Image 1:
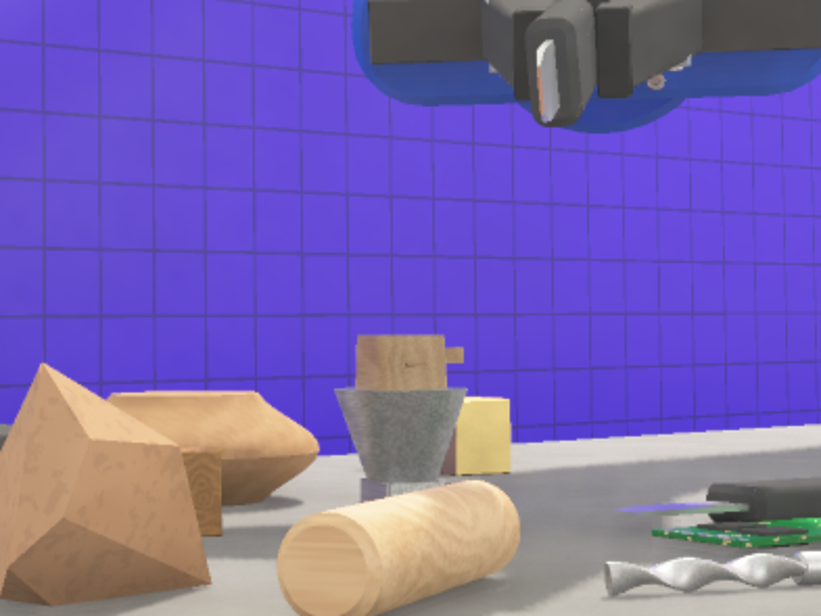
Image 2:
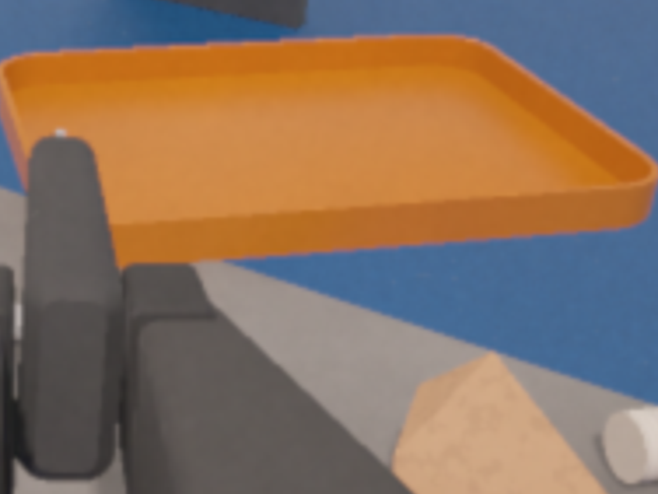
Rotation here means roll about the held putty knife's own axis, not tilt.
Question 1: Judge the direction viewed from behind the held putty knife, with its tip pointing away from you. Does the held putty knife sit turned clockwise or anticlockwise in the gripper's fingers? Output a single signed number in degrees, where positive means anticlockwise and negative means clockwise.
-3
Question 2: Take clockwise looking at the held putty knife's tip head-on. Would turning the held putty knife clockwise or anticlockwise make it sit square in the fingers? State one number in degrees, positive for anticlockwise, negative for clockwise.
-3
